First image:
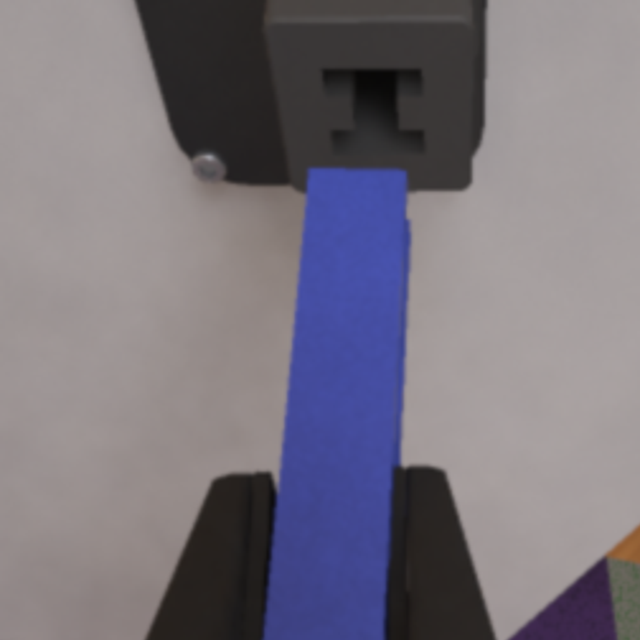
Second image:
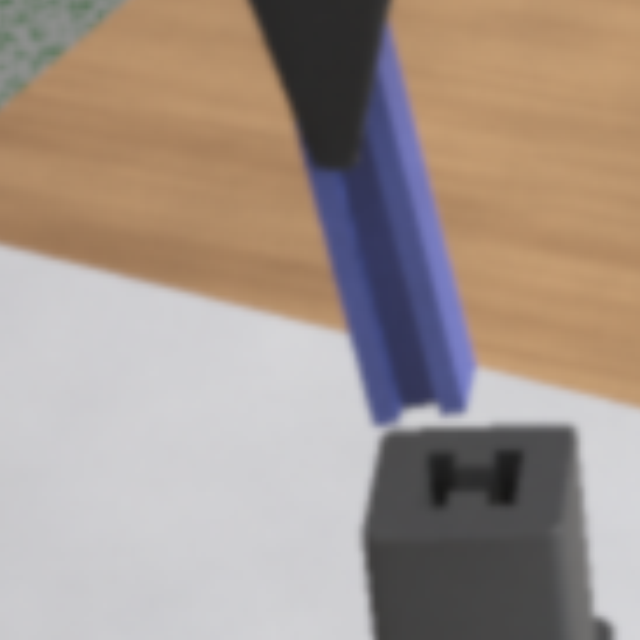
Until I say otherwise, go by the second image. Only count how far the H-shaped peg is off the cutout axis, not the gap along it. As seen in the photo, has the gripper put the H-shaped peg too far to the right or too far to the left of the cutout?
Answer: It has put it too far to the left.

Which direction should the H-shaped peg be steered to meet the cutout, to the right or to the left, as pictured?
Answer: It should be steered to the right.

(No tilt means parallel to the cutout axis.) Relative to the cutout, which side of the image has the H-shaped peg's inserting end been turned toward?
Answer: Right

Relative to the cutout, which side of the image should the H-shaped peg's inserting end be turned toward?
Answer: Left

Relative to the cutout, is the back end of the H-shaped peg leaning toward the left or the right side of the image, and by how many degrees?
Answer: Toward the left side, 7 degrees

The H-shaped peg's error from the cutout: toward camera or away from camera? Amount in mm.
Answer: Away from camera, 2.3 mm.

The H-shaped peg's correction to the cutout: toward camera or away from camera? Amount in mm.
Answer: Toward camera, 2.3 mm.

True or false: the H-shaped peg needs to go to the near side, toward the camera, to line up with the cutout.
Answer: True

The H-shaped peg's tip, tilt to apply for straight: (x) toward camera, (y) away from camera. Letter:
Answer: y

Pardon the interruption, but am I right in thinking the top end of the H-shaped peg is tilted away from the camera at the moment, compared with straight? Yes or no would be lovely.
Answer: Yes
